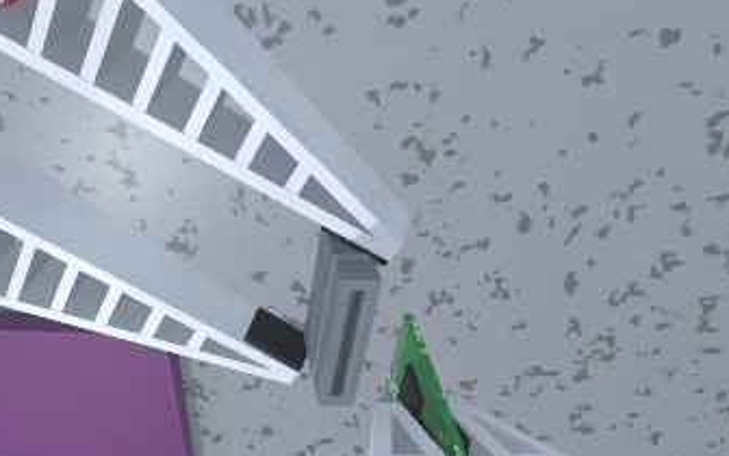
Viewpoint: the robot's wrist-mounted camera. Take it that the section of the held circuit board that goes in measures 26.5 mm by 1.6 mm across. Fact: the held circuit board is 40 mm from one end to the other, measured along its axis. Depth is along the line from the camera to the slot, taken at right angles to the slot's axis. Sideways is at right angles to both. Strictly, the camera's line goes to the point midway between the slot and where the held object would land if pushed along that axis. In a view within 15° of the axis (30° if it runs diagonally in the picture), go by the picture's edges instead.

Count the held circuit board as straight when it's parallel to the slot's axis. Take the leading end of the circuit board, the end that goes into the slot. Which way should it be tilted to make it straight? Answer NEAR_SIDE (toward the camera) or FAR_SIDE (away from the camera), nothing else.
NEAR_SIDE

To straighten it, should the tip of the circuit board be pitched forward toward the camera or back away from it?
The tip should be pitched forward toward the camera.

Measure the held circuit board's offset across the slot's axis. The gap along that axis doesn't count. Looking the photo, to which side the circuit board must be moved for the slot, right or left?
Left

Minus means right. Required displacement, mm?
7.3 mm

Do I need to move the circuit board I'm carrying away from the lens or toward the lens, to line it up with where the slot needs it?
I need to move it toward the lens.

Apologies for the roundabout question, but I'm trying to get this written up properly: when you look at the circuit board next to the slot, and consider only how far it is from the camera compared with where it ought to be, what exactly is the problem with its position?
It's too far from the camera
